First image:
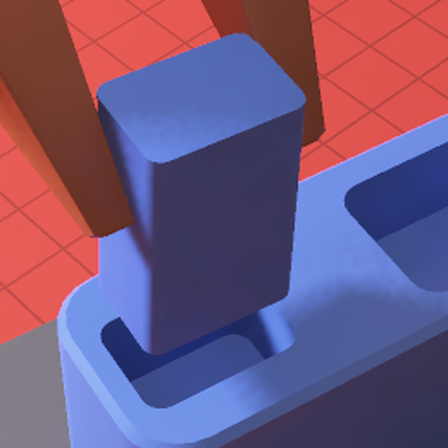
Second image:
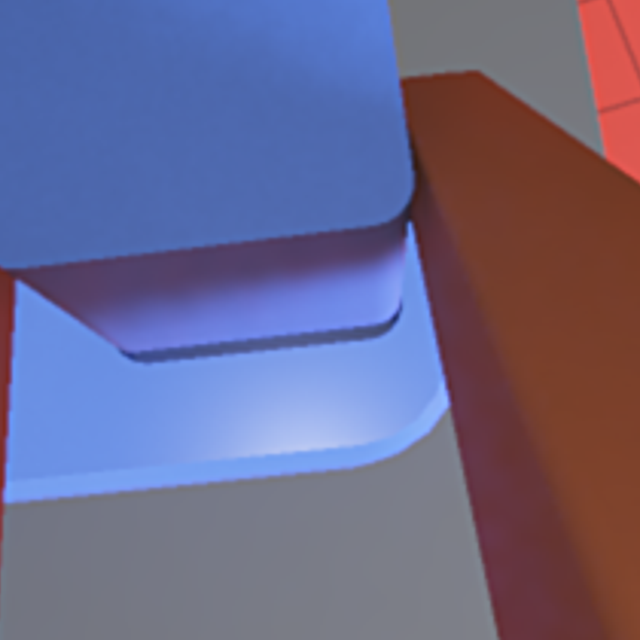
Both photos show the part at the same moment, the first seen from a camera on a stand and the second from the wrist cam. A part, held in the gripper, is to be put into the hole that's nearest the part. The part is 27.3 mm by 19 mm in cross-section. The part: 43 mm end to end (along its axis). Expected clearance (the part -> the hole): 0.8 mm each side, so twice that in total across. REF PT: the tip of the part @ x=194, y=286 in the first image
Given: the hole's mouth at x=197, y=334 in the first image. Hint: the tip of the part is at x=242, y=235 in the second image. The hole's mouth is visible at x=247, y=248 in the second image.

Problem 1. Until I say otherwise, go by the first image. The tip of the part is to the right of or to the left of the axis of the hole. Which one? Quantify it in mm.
0.3 mm left

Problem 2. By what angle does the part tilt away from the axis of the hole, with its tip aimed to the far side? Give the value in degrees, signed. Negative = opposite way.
+0.3

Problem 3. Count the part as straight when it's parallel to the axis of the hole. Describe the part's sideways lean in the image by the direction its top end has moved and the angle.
Right, 3.0°

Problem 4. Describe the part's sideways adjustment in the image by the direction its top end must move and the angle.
Left, 3.0°

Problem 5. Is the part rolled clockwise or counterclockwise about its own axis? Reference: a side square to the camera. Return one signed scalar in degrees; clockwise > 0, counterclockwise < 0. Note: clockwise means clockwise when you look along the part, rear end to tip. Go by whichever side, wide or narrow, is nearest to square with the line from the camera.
-32.3

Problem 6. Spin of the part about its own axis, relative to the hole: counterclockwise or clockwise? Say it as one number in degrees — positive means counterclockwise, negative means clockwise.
0.0

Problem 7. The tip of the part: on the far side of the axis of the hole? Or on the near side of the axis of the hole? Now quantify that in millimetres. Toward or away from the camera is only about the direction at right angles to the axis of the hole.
0.7 mm to the far side

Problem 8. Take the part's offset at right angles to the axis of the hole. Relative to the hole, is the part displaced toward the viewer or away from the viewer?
Away from the viewer
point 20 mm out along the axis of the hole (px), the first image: x=194, y=254
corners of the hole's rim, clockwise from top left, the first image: x=92, y=329, x=238, y=260, x=304, y=340, x=153, y=415
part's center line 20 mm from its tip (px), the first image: x=197, y=202
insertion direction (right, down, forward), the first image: [0.04, 0.78, 0.62]
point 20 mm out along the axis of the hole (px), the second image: x=237, y=210
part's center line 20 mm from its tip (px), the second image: x=218, y=184
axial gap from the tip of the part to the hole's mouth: 11.5 mm
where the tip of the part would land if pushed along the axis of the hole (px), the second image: x=247, y=255
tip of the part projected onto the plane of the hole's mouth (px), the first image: x=196, y=331

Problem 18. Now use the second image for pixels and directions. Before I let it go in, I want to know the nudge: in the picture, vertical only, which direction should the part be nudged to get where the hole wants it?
Up

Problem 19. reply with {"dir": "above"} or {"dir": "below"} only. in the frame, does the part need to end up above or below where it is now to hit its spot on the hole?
{"dir": "above"}
